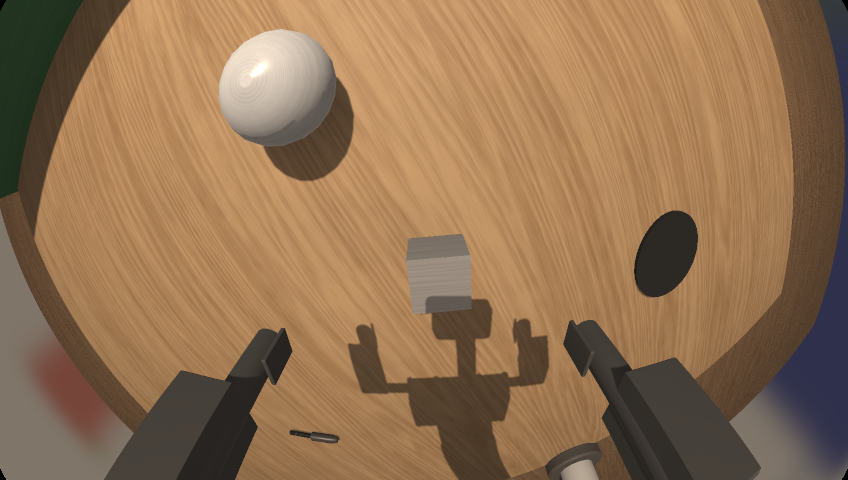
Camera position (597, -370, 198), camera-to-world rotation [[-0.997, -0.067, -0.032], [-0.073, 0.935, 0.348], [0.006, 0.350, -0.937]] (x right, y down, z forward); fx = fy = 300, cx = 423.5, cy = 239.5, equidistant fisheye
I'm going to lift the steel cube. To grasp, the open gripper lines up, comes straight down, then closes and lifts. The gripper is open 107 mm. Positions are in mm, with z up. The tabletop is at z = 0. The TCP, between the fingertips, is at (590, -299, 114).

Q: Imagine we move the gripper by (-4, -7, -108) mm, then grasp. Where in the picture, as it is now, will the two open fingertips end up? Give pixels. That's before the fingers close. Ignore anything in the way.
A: (353, 231) and (508, 227)

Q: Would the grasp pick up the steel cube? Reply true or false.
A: false
